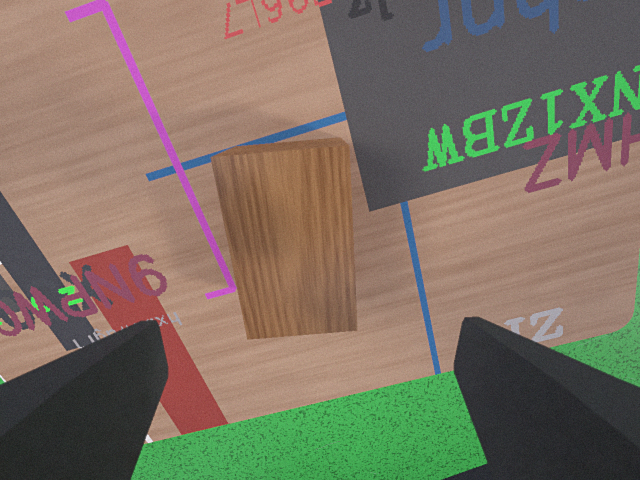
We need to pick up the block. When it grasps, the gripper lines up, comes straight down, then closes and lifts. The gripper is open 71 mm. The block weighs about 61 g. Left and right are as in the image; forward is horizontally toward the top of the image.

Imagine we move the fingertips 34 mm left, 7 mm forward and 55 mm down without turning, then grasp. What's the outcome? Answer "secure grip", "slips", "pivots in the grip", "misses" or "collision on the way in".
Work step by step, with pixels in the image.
Open fingertips: (134, 236) and (316, 235)
Their height above the table: 18 mm
Way in: a finger hits the block at (317, 235).
Answer: collision on the way in

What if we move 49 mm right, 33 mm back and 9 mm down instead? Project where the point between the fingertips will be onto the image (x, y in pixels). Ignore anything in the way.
(471, 410)

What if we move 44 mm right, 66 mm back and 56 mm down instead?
(404, 374)
